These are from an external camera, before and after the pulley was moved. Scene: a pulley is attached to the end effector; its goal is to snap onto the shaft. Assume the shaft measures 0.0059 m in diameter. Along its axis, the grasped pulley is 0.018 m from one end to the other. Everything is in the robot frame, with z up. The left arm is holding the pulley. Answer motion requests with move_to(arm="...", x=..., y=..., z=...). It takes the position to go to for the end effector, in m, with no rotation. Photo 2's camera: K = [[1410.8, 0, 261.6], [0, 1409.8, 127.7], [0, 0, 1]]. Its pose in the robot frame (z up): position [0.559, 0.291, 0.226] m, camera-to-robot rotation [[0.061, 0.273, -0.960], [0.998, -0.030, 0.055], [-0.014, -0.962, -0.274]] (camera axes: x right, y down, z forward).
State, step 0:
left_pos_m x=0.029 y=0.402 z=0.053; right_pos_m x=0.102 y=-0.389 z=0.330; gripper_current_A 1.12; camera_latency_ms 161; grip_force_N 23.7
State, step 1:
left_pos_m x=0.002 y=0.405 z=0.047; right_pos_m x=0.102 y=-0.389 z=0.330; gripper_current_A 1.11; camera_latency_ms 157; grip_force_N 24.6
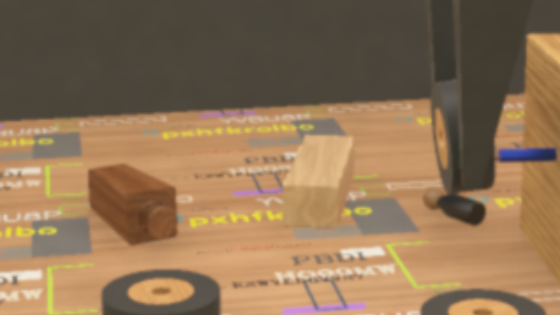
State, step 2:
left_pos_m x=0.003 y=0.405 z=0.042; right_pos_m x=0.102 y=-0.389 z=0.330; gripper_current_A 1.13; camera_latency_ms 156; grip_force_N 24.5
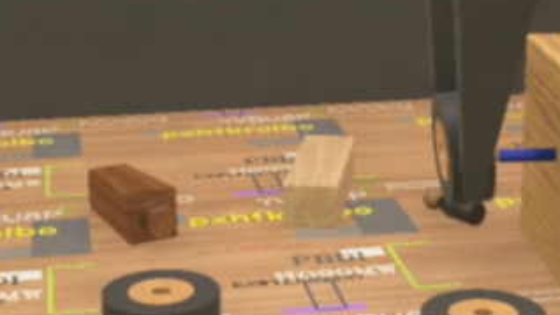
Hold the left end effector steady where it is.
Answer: move_to(arm="left", x=0.003, y=0.405, z=0.042)
